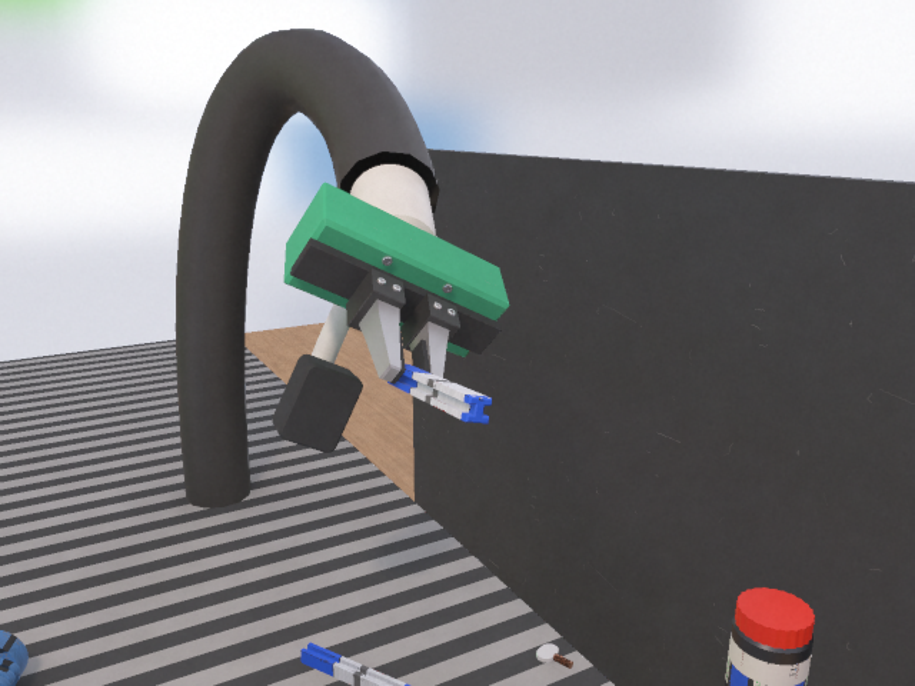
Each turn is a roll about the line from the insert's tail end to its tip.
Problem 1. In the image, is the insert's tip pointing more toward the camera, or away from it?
Toward

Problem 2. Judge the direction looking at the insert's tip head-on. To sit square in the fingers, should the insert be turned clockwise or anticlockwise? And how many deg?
14° clockwise
